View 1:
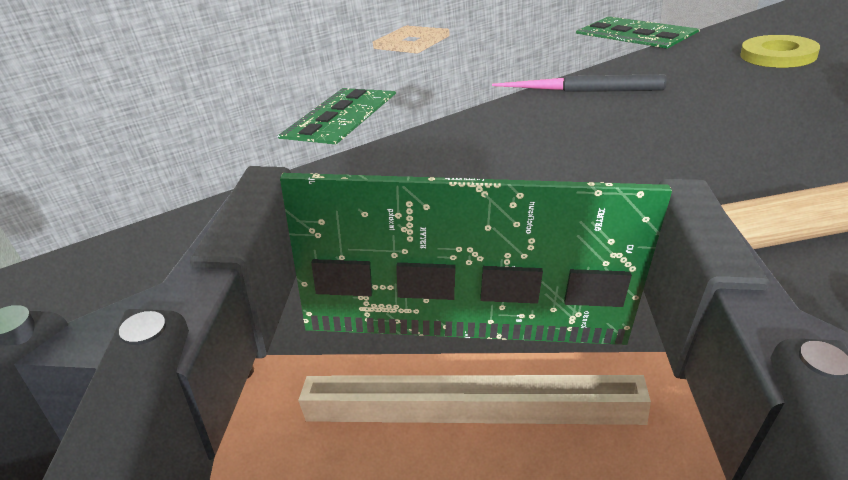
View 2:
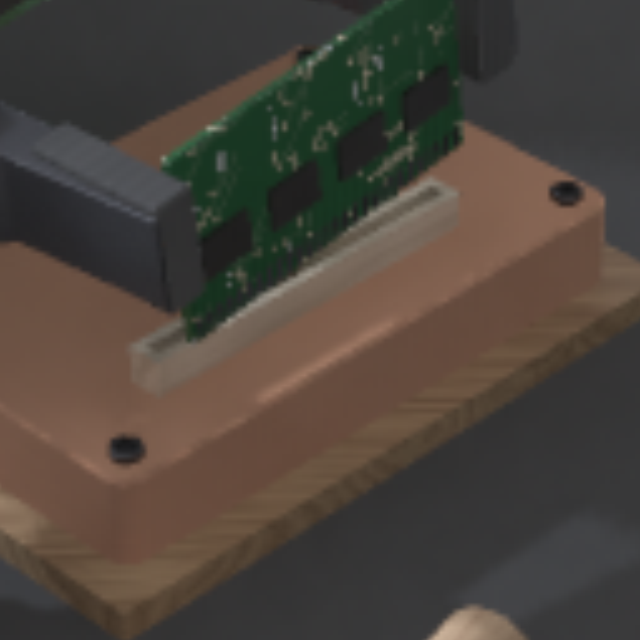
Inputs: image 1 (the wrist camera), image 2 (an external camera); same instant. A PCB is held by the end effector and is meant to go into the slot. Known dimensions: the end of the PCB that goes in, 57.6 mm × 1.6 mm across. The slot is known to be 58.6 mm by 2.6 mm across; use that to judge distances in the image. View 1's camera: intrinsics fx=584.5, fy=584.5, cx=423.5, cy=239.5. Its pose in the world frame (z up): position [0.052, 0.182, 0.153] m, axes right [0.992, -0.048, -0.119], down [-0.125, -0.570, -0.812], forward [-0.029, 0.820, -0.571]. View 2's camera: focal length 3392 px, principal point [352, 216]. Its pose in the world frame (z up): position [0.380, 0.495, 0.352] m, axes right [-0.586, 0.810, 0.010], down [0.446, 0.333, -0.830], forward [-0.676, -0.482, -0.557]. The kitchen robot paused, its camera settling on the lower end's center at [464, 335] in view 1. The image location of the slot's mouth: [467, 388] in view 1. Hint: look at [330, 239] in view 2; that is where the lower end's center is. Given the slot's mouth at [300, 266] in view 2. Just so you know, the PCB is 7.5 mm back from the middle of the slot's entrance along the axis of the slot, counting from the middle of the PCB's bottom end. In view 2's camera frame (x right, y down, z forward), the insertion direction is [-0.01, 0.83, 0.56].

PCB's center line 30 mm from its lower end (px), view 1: [471, 193]
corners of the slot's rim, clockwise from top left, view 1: [312, 382], [635, 382], [638, 394], [309, 393]
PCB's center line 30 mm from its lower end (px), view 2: [312, 71]
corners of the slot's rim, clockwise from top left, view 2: [146, 345], [431, 185], [444, 192], [158, 353]
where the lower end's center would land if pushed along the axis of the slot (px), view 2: [329, 282]
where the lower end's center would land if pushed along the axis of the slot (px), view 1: [467, 363]
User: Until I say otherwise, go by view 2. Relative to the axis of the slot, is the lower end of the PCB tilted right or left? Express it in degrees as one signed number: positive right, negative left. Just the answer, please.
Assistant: 5
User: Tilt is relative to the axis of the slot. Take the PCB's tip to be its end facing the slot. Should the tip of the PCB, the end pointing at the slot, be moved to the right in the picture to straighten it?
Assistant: No
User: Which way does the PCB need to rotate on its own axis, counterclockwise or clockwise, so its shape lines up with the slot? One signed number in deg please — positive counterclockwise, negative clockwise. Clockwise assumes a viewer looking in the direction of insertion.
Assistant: -2
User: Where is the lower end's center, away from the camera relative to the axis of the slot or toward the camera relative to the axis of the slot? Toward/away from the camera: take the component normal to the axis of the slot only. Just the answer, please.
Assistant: toward
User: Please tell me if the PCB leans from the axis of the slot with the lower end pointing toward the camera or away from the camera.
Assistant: away
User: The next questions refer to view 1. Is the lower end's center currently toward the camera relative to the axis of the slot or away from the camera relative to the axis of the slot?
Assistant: away
